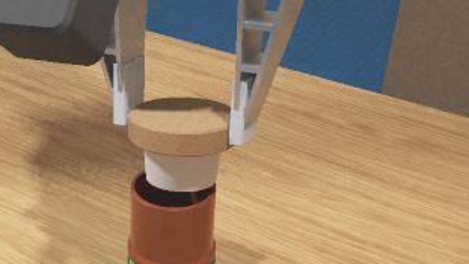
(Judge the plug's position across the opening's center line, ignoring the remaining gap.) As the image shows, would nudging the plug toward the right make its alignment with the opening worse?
Yes

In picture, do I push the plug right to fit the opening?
No

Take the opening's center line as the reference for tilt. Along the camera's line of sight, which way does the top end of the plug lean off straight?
Away from the camera
